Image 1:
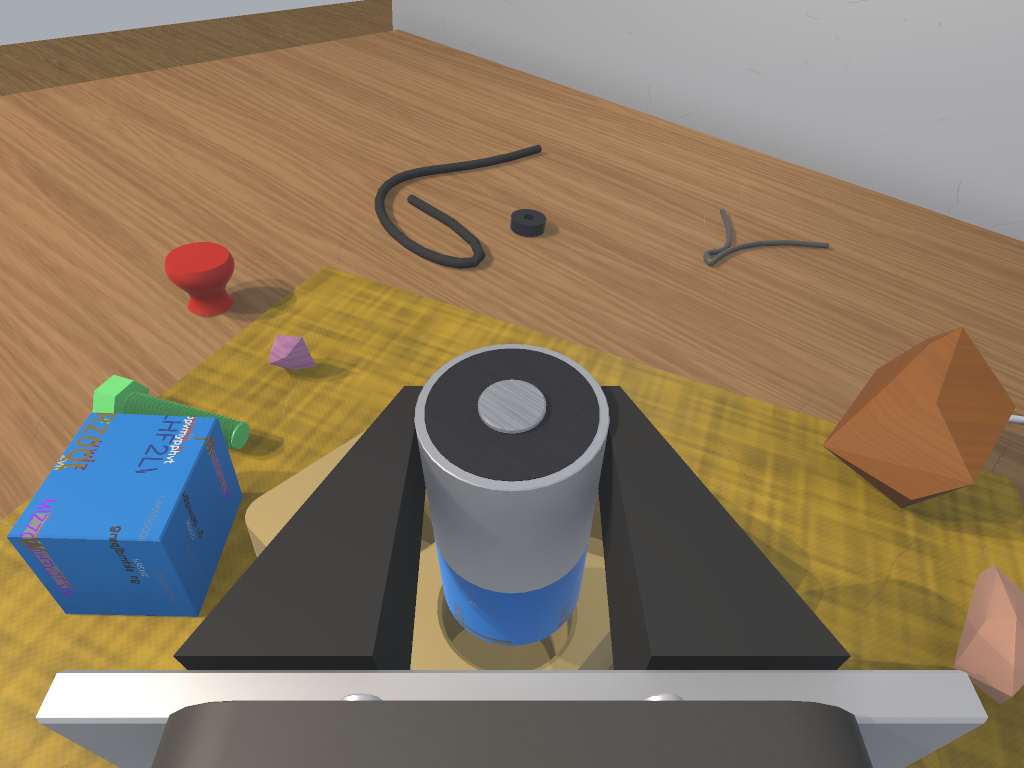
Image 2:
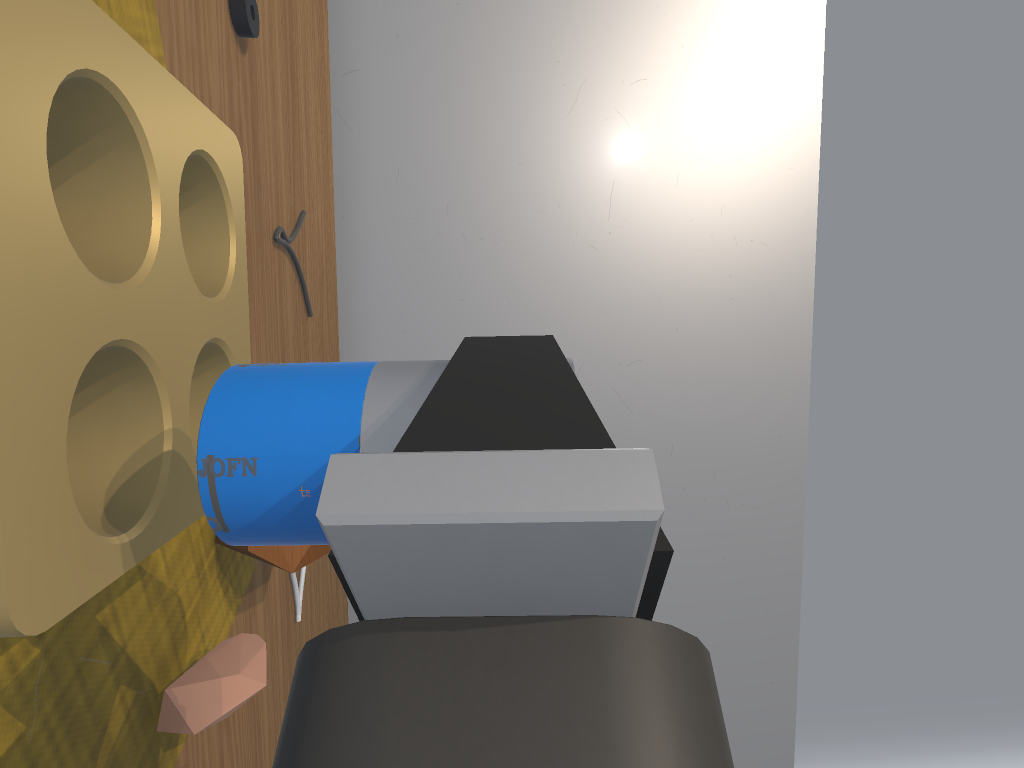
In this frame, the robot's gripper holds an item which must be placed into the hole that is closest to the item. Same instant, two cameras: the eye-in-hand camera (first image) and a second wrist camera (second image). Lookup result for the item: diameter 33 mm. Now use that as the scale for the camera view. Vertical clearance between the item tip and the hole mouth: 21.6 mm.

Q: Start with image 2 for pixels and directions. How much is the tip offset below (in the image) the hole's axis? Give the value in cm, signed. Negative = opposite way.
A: 0.30
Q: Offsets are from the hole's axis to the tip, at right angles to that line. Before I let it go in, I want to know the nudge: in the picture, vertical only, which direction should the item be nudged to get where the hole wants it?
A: Up
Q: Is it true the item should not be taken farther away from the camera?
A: No
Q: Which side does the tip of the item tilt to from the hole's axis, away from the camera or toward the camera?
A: away
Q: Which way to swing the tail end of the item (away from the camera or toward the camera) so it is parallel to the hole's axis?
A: away
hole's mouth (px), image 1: (507, 605)
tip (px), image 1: (512, 577)
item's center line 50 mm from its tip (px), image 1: (512, 448)
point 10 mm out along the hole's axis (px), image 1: (511, 585)
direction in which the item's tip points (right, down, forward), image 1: [0.00, 0.69, 0.72]
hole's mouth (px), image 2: (127, 440)
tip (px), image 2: (241, 453)
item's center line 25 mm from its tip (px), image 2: (376, 451)
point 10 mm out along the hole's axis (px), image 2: (183, 438)
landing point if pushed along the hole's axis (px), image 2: (117, 456)
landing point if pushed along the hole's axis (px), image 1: (504, 621)
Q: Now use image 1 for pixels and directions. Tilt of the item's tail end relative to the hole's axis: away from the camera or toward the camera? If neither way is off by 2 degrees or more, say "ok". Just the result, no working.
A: toward
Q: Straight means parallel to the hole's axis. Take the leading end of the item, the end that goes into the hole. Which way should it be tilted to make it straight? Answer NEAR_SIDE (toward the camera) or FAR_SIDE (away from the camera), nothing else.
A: NEAR_SIDE
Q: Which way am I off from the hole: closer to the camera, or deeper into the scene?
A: Closer to the camera.
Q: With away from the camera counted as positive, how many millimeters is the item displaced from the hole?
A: -4.5 mm
